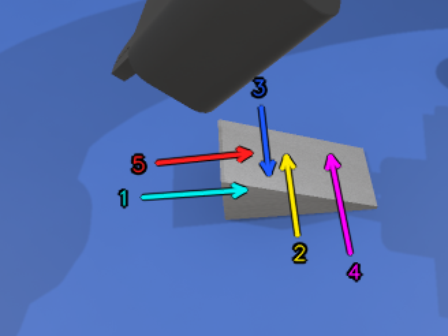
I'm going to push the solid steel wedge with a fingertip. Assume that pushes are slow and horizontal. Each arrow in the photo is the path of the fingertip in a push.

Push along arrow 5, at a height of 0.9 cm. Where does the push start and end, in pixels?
From (157, 162) to (249, 153)

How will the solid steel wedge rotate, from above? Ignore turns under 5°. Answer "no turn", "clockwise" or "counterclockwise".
clockwise
